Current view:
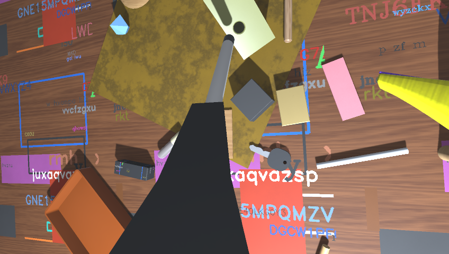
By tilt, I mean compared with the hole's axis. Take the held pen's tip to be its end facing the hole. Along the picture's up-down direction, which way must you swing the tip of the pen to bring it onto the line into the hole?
Downward

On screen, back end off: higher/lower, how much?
Lower, 6°

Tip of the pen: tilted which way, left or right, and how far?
11° to the right

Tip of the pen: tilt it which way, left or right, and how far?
11° to the left

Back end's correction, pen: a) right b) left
a

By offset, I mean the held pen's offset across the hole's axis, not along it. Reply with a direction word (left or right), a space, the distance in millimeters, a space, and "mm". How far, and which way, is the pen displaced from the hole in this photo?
left 11.9 mm

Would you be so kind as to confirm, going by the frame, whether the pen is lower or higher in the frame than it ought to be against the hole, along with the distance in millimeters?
Lower, 4.4 mm

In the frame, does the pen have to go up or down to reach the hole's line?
It has to go up in the frame.

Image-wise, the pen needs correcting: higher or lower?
Higher
